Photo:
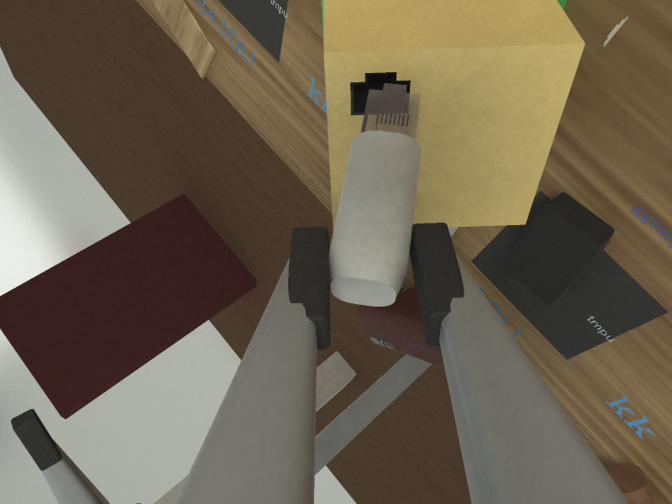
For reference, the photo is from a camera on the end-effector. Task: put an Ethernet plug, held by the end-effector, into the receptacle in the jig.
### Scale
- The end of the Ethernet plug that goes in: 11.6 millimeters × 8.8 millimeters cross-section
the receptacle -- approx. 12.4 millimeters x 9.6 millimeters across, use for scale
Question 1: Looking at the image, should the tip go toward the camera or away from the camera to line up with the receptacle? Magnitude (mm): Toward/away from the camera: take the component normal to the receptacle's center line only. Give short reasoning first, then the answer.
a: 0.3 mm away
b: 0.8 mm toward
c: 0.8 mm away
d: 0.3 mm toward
Tip at (394, 101), receptacle at (379, 98)
Gap along the axis ≈ 3.6 mm
Pushed straight in, it lands at (393, 92)
Its miss has a component of 3.0 px toward the camera
Scale that way ≈ 3.72 px/mm
Offset = 3.0 / 3.72 = 0.8 mm
Answer: c

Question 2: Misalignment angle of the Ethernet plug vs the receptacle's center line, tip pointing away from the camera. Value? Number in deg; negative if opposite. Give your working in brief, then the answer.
Tip at (394, 101)
30 mm back along its center line: (376, 209)
If it were straight, that would be at (408, 189)
The difference has a component of 19.2 px away from the camera
At about 3.7 px/mm, that's 19.2 / 3.7 = 5.2 mm
Its rear end leans asin(5.2 / 30) = 10° that way, so its tip points toward the camera
Answer: -10

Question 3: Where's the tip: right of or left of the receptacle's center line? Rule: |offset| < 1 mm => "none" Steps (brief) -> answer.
Tip at (394, 101), receptacle at (379, 98)
Gap along the axis ≈ 3.6 mm
Pushed straight in, it lands at (393, 92)
Its miss has a component of 13.8 px right
Scale that way ≈ 4.3 px/mm
Offset = 13.8 / 4.3 = 3.2 mm
Answer: right

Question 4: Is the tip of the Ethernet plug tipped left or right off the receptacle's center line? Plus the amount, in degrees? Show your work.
Tip at (394, 101)
30 mm back along its center line: (376, 209)
If it were straight, that would be at (408, 189)
The difference has a component of 34.3 px left
At about 5.1 px/mm, that's 34.3 / 5.1 = 6.7 mm
Its rear end leans asin(6.7 / 30) = 13° that way, so its tip points right
Answer: right, 13 deg

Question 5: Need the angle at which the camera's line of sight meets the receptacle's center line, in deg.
33 deg

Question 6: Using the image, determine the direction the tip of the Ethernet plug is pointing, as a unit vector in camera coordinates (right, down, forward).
[0.16, -0.86, 0.48]

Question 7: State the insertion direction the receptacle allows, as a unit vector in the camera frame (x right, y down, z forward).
[-0.03, -0.75, 0.66]
